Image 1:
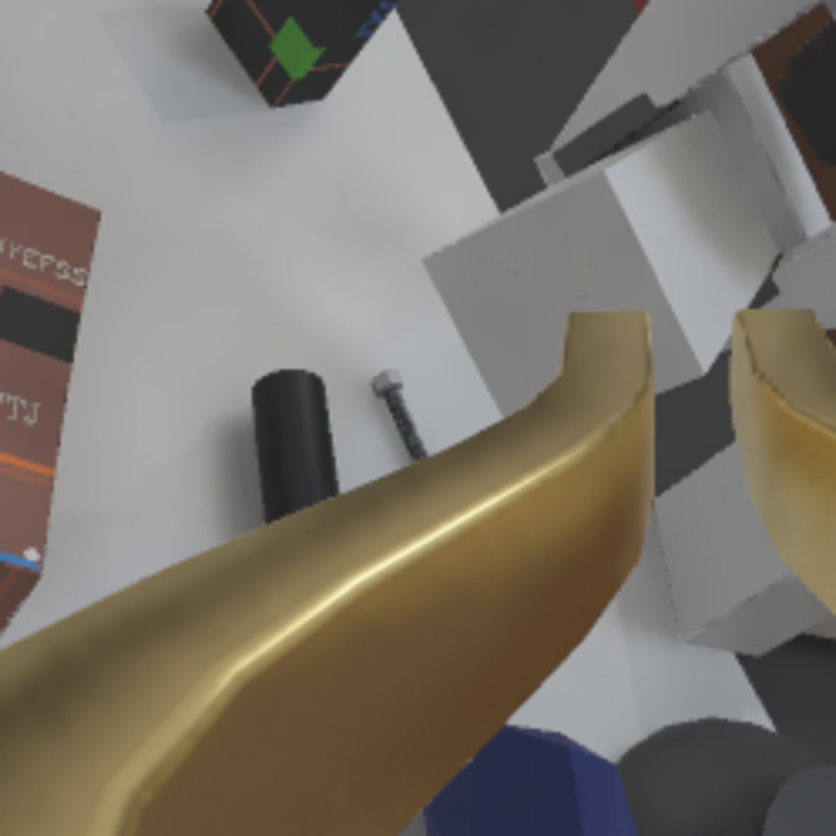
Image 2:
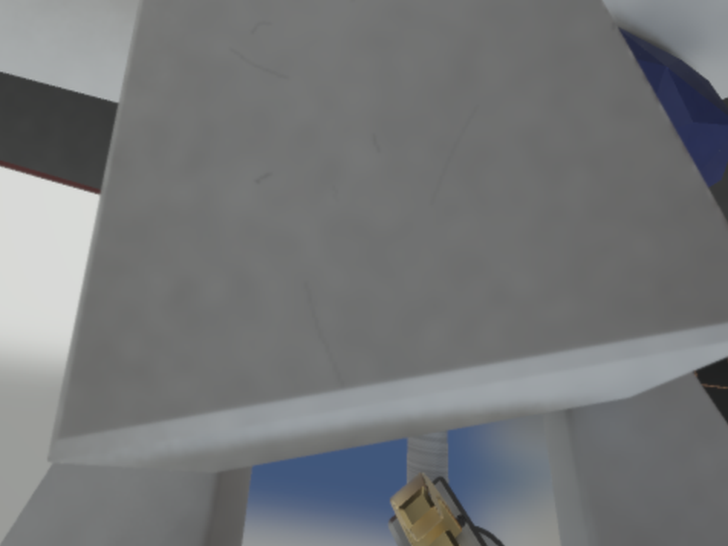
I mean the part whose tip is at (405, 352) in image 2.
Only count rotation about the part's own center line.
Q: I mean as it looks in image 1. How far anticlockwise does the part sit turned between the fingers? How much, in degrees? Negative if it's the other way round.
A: -9
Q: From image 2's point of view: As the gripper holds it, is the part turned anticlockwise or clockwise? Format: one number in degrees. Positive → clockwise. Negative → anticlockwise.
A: -9
